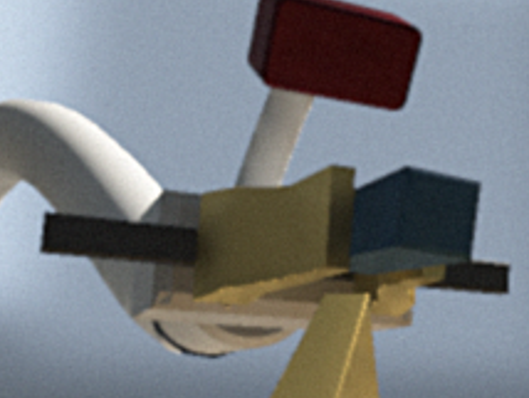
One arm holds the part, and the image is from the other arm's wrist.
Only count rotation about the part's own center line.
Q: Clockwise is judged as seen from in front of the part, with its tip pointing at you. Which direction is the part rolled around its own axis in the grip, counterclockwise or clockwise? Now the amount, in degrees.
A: Clockwise, 4°
